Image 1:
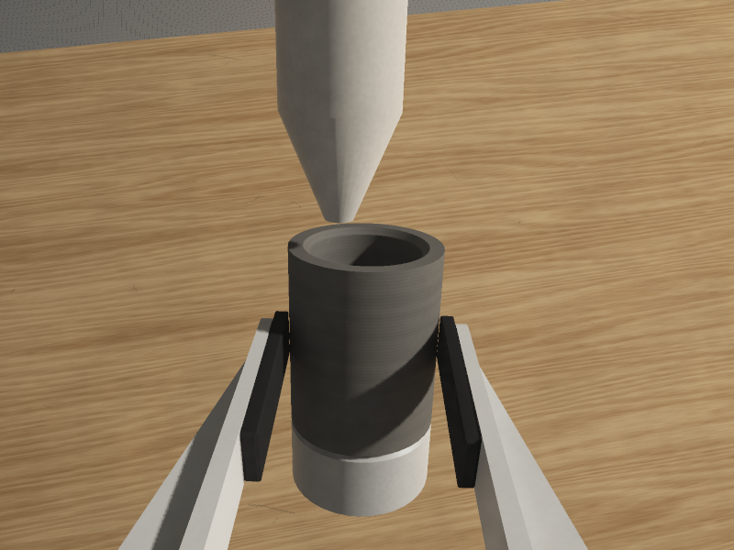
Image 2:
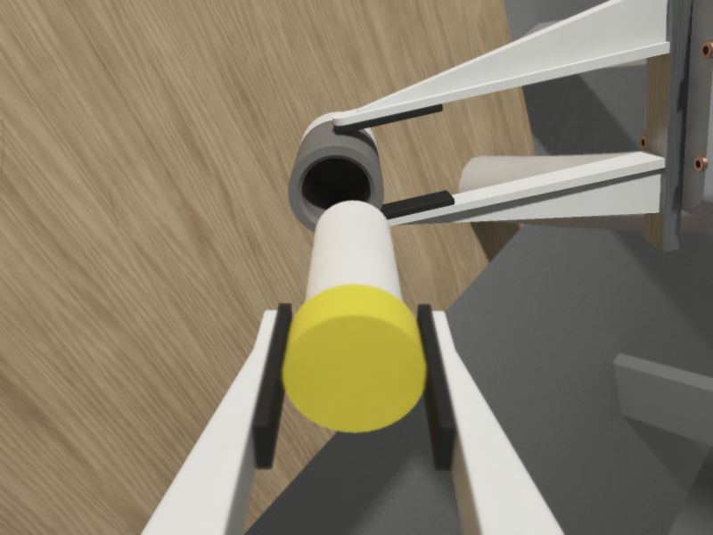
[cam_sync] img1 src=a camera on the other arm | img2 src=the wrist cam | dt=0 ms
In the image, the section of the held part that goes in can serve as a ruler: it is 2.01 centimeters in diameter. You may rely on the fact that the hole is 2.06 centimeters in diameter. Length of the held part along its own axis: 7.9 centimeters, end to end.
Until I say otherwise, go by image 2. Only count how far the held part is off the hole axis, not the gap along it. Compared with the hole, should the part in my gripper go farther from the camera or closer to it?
It should go closer to the camera.
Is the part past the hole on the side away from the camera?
Yes
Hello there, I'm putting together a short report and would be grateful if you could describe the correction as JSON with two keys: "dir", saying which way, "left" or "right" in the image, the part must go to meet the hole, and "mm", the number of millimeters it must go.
{"dir": "left", "mm": 5}
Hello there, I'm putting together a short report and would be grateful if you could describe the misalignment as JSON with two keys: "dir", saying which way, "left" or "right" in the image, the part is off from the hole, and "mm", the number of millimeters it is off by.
{"dir": "right", "mm": 5}
